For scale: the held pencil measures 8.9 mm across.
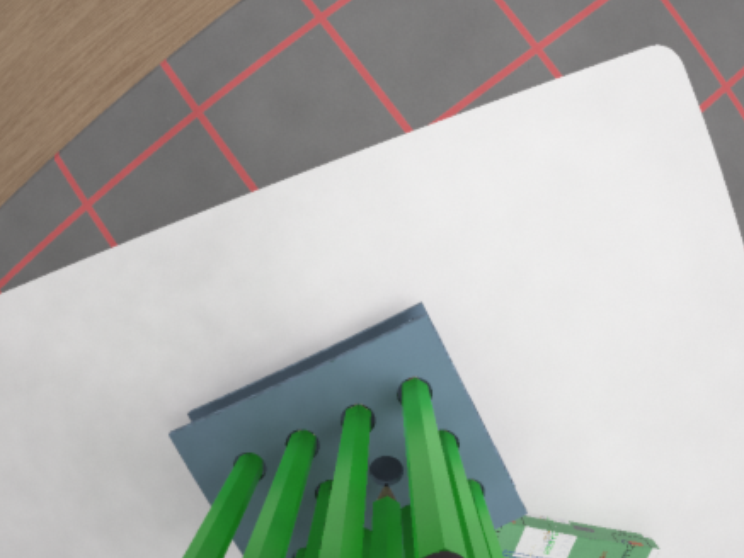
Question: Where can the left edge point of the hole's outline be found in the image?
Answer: (369, 471)

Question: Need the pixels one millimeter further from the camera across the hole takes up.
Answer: 2.8

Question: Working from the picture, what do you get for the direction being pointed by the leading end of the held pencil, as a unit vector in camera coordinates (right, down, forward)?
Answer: [0.00, 0.03, 1.00]

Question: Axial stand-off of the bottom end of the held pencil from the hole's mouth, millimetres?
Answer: 1 mm

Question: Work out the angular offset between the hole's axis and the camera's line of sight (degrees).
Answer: 24°

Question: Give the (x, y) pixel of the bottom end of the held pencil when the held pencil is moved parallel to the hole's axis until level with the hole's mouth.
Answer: (386, 482)

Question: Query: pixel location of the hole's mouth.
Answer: (386, 471)

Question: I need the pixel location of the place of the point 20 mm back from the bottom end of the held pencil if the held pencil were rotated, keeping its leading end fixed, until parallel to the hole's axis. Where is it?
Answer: (386, 513)

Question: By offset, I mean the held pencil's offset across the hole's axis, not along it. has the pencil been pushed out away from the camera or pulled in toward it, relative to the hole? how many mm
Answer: pushed out away from the camera, 4 mm

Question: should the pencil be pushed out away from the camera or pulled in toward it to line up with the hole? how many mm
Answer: pulled in toward the camera, 4 mm

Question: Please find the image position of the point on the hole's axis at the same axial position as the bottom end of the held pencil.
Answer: (386, 472)

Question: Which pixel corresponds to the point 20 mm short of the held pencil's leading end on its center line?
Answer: (386, 511)

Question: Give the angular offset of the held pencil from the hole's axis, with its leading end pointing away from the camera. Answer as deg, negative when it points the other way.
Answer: 2

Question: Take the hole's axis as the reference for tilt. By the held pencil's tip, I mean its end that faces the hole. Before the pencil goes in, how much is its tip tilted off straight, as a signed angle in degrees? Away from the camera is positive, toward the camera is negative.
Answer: +2°
